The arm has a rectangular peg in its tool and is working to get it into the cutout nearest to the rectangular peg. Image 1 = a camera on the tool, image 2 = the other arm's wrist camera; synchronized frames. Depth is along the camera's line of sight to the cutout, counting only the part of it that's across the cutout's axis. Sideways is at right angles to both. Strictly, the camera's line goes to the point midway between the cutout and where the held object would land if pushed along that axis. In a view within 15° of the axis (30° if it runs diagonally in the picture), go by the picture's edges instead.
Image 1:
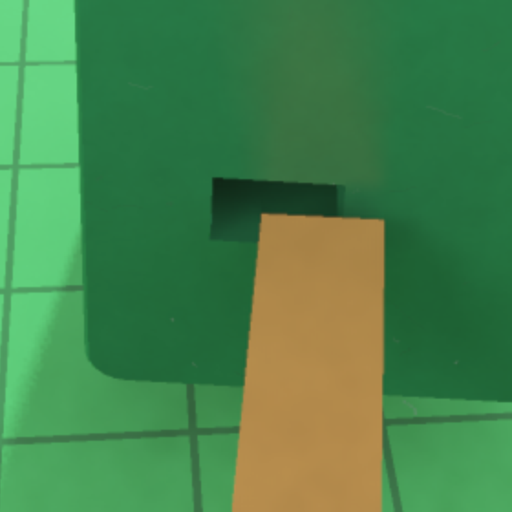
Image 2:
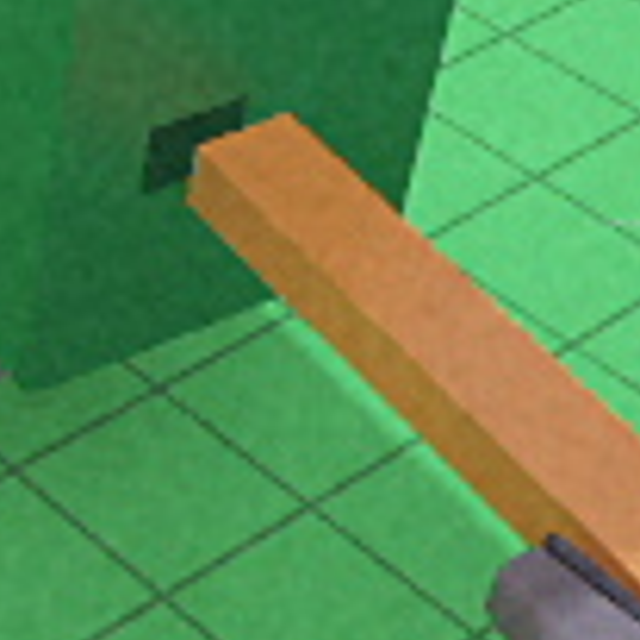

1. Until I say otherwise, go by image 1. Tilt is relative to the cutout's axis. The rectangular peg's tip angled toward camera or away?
toward

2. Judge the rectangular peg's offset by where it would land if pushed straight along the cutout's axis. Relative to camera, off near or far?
Far

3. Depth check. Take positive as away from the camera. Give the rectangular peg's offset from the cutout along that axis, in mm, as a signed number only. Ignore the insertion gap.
+1.8

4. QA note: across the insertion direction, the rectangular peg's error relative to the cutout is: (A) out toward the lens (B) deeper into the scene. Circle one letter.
B

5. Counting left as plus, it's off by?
-3.9 mm

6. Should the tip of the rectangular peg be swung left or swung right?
It should be swung left.

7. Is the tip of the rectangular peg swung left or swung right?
It's swung right.

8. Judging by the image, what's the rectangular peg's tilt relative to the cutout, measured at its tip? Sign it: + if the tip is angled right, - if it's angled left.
3°

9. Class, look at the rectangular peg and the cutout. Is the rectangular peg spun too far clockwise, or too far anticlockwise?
anticlockwise
